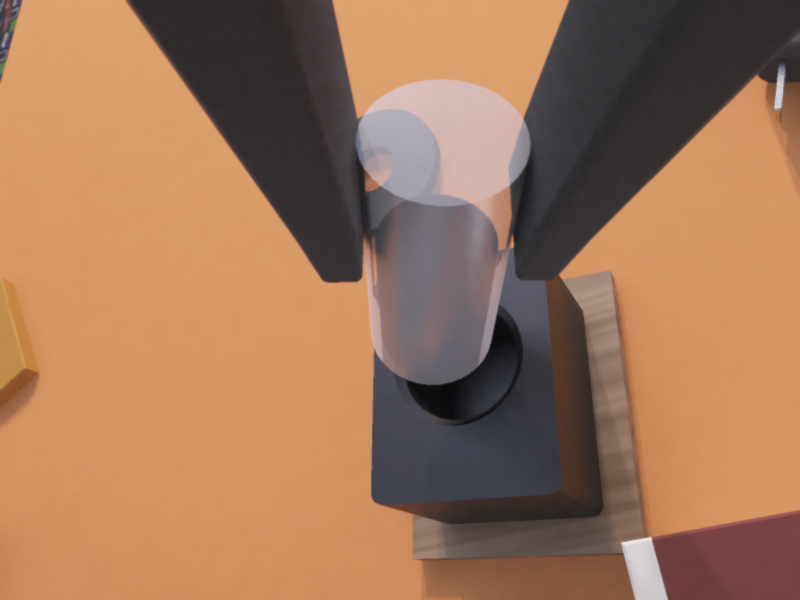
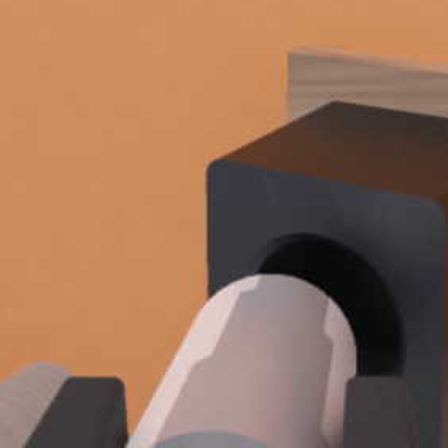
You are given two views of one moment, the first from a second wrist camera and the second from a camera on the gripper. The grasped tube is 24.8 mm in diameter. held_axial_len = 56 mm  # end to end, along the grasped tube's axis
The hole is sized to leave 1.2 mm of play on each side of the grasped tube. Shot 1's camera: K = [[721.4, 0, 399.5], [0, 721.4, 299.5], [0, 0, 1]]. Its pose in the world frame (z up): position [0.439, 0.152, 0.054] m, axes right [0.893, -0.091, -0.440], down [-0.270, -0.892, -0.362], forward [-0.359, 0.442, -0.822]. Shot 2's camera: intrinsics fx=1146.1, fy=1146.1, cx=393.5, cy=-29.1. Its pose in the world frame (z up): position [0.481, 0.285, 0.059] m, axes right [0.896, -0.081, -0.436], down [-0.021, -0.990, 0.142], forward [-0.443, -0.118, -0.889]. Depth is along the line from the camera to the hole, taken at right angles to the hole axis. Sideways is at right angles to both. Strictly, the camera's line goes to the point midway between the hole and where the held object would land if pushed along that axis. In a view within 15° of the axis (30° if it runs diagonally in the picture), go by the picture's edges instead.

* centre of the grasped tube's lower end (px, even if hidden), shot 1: (431, 332)
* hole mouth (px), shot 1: (456, 357)
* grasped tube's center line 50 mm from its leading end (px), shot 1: (441, 166)
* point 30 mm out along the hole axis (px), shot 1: (396, 310)
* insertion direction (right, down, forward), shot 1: [0.44, 0.36, 0.82]
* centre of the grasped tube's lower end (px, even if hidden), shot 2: (271, 357)
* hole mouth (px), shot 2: (317, 327)
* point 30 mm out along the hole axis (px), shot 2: (206, 421)
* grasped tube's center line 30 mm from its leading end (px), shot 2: (244, 444)
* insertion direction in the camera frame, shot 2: [0.44, -0.14, 0.89]
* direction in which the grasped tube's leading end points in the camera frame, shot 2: [0.00, -0.01, 1.00]
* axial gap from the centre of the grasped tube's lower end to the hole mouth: 13.5 mm
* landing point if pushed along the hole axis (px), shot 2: (317, 319)
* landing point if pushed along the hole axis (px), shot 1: (455, 352)
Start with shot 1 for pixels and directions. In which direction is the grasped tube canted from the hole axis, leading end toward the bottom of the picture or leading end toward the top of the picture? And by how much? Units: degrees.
down, 9°
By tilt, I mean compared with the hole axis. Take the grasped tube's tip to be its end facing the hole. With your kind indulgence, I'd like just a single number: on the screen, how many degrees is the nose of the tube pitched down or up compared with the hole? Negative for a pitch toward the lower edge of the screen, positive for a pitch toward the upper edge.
-9°
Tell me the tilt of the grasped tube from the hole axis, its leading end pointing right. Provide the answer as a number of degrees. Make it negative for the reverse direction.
-25
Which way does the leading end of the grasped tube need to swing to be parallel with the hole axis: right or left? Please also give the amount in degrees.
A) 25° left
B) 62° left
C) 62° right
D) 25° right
D
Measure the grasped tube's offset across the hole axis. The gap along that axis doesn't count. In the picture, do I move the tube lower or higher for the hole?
Move it lower in the picture.
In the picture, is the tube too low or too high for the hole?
It's too high in the picture.
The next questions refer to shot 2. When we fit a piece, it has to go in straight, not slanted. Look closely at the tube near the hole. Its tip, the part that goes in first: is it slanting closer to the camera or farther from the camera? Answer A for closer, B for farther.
B
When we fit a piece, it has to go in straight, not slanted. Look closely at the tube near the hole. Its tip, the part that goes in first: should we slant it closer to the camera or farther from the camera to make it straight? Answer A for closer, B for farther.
A
